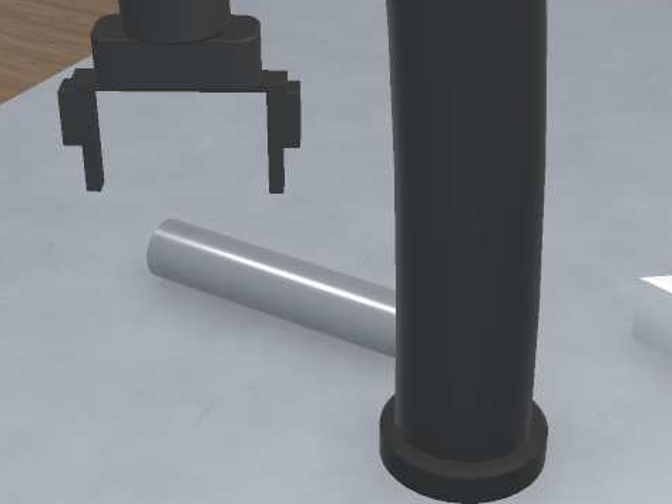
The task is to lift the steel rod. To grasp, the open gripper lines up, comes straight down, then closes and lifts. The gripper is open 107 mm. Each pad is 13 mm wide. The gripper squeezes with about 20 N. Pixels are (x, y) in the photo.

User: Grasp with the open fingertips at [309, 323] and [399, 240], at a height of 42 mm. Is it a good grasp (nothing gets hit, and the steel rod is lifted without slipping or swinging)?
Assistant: No
